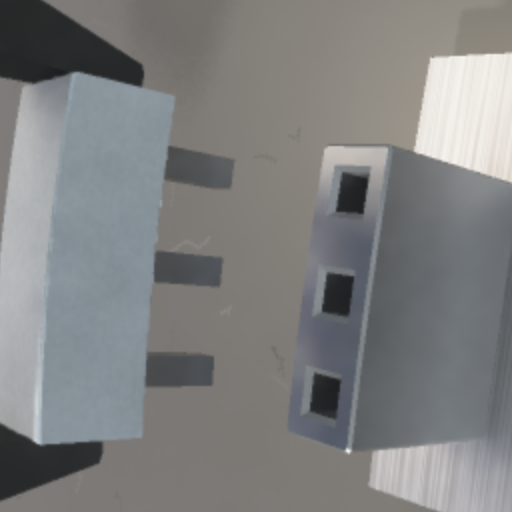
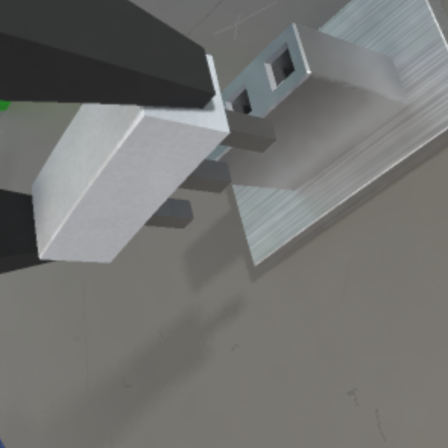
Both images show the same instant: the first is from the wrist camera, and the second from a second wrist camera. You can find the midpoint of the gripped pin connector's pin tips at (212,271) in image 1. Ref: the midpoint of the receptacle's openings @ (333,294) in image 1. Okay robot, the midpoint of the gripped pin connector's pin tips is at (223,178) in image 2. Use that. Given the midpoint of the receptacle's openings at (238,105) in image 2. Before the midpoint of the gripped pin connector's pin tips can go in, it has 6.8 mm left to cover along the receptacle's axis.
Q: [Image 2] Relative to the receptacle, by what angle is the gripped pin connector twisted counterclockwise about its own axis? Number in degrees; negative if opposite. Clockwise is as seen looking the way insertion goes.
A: 2
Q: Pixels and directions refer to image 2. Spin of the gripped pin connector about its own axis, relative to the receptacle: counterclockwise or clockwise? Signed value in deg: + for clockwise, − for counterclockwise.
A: -2
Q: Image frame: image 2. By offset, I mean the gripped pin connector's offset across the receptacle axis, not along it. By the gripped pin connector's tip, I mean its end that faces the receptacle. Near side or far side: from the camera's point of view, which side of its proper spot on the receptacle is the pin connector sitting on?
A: Near side
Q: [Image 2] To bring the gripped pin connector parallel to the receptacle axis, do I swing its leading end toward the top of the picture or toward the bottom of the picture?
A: up
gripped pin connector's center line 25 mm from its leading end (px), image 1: (32,255)
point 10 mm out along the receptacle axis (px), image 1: (267,287)
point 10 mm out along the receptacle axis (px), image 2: (191,96)
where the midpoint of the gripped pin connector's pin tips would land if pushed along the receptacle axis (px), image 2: (256,181)
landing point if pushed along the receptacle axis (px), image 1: (255,276)
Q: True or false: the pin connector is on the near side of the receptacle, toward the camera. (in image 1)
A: False
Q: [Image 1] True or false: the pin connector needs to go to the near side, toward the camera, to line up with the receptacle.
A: True
